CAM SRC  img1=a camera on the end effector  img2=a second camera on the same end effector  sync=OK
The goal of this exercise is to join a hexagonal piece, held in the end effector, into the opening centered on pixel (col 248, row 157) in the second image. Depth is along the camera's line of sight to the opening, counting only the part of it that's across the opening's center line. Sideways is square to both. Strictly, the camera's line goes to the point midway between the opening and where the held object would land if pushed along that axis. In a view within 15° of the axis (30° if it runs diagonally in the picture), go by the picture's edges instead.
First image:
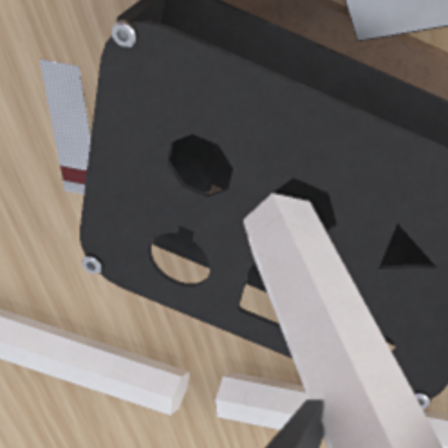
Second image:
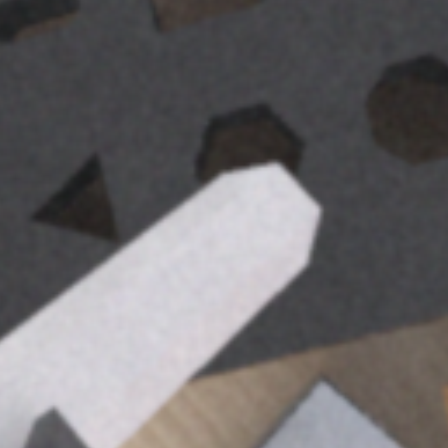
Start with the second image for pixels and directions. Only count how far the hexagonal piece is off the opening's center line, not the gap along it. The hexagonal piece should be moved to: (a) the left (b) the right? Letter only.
a
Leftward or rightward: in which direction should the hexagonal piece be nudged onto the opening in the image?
Leftward
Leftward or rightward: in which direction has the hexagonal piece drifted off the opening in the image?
Rightward
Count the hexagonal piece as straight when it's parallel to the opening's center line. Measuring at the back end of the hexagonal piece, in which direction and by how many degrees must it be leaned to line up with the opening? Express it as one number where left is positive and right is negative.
-21.6°
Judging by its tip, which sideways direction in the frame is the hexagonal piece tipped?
Right
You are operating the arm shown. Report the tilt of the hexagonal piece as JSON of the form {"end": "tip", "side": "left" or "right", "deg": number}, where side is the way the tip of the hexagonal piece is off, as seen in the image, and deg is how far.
{"end": "tip", "side": "right", "deg": 21.6}
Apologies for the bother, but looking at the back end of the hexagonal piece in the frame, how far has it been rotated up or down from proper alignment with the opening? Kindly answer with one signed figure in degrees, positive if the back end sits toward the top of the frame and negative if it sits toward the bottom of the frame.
-21.7°
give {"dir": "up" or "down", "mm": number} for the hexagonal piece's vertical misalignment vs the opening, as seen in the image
{"dir": "down", "mm": 11.7}
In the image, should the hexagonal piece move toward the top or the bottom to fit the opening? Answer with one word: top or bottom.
top
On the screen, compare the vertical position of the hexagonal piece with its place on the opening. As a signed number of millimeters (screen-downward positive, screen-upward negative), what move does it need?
-11.7 mm
